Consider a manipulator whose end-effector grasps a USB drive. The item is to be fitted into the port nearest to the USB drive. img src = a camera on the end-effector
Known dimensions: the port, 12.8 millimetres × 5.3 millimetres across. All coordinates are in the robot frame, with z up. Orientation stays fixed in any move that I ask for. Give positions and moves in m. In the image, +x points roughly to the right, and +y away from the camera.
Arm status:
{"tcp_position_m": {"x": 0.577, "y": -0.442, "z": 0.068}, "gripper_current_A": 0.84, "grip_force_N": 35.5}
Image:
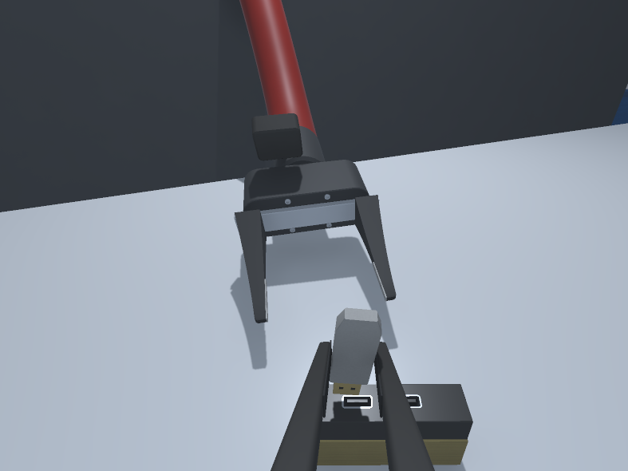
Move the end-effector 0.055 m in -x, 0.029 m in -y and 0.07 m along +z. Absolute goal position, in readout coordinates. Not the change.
{"x": 0.522, "y": -0.471, "z": 0.138}
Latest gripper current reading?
0.84 A
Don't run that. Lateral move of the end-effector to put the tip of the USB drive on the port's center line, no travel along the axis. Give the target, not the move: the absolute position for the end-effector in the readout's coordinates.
{"x": 0.582, "y": -0.444, "z": 0.068}
